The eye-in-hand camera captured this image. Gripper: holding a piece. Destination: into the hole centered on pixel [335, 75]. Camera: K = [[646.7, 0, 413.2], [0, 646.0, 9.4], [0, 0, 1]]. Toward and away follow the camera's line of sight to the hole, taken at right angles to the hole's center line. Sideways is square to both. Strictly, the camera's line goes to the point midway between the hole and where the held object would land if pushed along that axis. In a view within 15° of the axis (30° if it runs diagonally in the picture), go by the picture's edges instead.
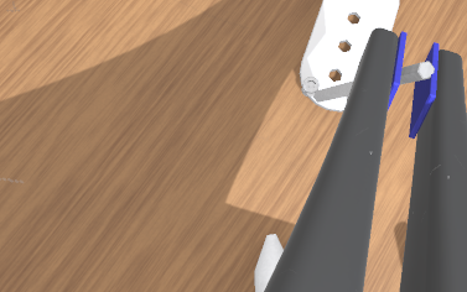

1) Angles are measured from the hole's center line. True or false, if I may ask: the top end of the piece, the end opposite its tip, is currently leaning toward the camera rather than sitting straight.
True
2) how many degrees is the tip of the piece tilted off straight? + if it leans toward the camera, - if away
-6°
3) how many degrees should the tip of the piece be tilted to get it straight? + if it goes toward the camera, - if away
+6°
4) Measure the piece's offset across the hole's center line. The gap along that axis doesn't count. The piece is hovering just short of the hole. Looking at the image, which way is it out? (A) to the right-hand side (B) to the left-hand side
B
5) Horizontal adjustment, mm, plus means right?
1.7 mm
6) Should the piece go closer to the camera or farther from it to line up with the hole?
Farther
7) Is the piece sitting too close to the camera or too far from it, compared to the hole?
Too close
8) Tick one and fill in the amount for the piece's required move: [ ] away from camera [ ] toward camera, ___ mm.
Away from camera, 10.8 mm
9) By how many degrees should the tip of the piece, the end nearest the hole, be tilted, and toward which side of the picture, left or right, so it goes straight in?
13° to the right
